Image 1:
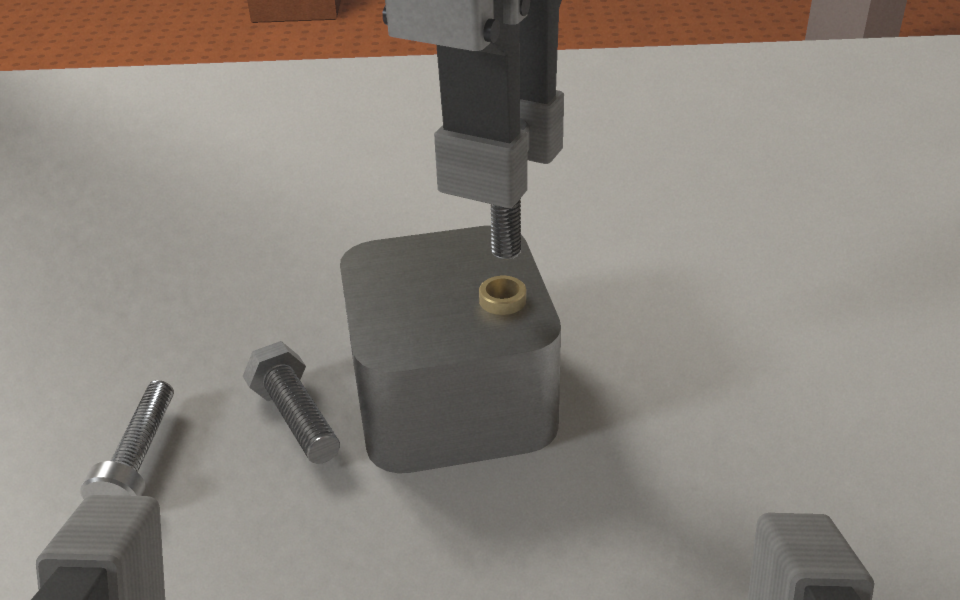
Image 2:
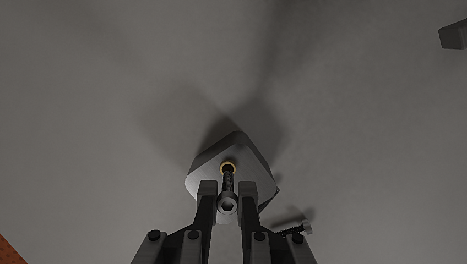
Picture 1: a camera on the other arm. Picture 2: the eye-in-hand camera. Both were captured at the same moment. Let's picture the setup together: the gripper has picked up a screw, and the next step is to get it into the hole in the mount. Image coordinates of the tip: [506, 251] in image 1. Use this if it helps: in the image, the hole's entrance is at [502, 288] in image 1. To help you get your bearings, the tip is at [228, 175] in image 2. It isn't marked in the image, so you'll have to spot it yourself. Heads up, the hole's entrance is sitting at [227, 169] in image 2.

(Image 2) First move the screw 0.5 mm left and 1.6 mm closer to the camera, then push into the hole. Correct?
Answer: No. That move goes the wrong way. Shift the screw 0.5 mm left and 1.6 mm farther from the camera. Then slide it straight in.
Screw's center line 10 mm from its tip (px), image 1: [505, 219]
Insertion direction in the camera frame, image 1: [0.03, 0.80, 0.60]
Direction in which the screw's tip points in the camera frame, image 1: [0.03, 0.80, 0.60]
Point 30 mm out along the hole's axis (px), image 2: [227, 189]
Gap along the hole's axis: 13.1 mm
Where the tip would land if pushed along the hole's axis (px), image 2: [228, 167]
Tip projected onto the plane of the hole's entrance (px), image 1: [507, 291]
